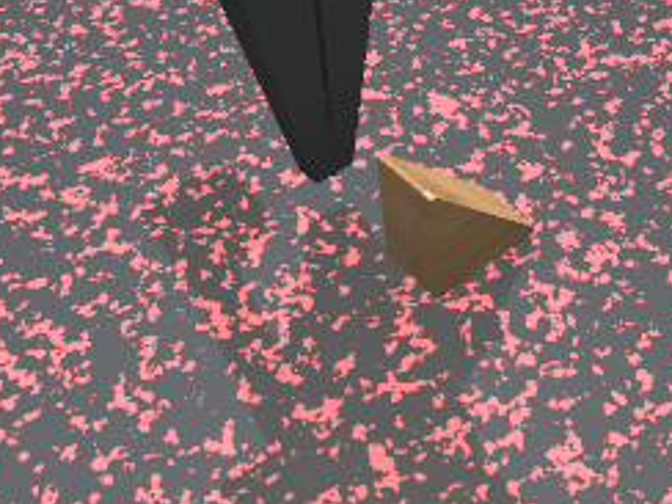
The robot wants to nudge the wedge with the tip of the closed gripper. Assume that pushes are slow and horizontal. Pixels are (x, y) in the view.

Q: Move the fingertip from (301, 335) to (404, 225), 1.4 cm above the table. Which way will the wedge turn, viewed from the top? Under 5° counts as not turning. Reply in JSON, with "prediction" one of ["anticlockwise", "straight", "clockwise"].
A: {"prediction": "clockwise"}
